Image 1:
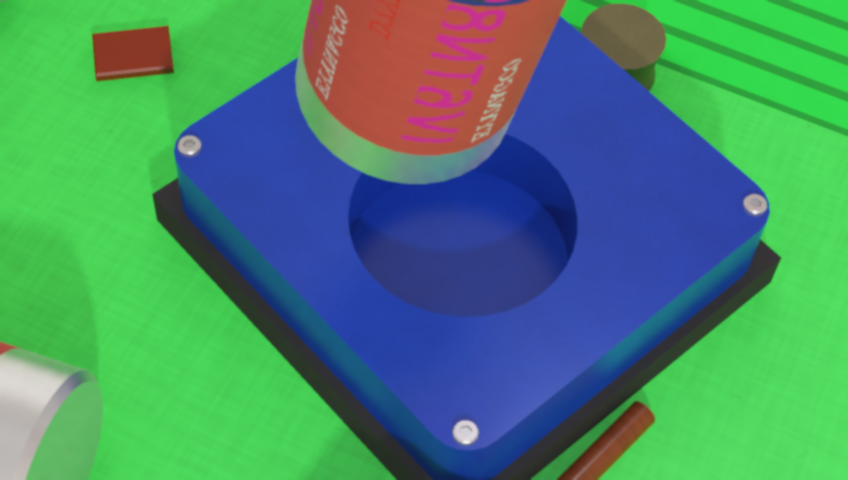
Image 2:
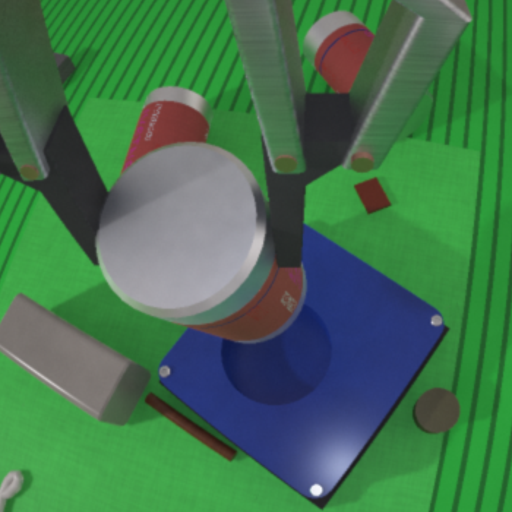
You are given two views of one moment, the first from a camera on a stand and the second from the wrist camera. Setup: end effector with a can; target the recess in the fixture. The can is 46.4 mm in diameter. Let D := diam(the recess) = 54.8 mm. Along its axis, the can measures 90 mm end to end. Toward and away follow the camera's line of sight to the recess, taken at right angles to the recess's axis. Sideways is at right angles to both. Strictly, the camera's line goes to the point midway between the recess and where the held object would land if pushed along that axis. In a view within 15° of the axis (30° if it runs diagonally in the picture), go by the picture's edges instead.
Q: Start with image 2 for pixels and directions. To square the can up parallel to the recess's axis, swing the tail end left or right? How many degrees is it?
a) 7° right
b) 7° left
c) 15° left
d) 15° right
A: a
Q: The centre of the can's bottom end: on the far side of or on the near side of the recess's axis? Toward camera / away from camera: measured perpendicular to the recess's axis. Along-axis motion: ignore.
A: far side
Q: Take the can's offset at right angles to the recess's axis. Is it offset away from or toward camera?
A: Away
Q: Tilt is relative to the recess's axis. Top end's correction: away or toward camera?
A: away
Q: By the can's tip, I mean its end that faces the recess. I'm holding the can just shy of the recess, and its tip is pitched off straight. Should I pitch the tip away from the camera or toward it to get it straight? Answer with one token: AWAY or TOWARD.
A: TOWARD
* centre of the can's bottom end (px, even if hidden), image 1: (403,93)
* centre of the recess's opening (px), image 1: (463,217)
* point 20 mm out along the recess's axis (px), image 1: (468,168)
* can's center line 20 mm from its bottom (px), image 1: (421,39)
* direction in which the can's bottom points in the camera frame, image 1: [-0.19, 0.46, 0.87]
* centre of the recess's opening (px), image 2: (275,349)
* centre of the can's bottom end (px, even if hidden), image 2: (251,287)
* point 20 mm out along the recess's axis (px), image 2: (270,339)
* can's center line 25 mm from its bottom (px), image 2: (236,275)
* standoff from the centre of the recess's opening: 0.0487 m
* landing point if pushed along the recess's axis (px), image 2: (267,320)
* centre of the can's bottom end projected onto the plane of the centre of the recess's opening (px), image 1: (397,220)
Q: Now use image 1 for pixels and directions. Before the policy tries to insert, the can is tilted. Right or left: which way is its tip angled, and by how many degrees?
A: Left, 9 degrees
